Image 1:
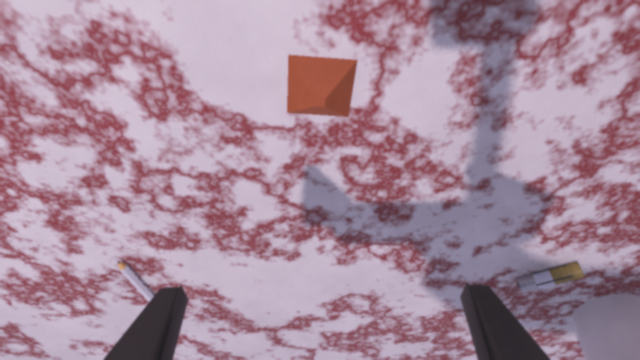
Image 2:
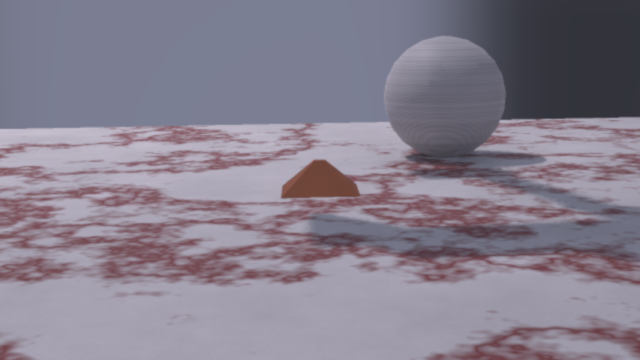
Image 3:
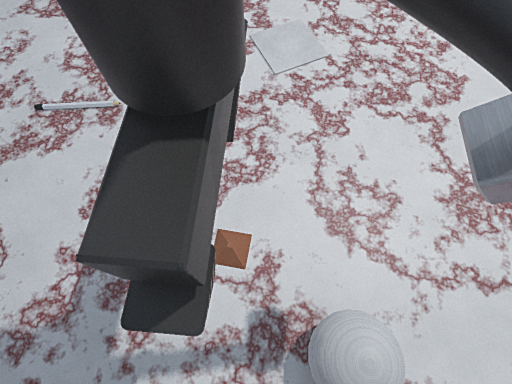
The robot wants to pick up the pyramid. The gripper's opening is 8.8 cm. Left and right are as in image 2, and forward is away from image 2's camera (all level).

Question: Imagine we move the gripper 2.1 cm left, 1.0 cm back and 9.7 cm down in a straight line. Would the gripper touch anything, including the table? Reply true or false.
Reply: false
